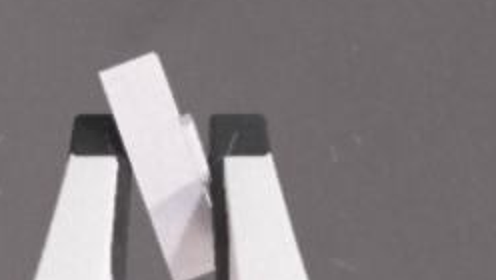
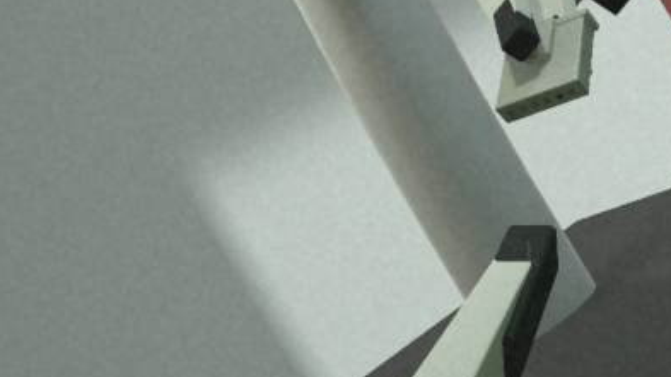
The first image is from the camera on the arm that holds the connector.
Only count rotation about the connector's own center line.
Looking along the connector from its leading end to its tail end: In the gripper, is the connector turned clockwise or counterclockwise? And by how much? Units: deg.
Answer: Clockwise, 20 deg

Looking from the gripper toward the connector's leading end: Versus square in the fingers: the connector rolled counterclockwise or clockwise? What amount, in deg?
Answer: Counterclockwise, 20 deg

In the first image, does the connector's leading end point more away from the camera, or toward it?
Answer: Away
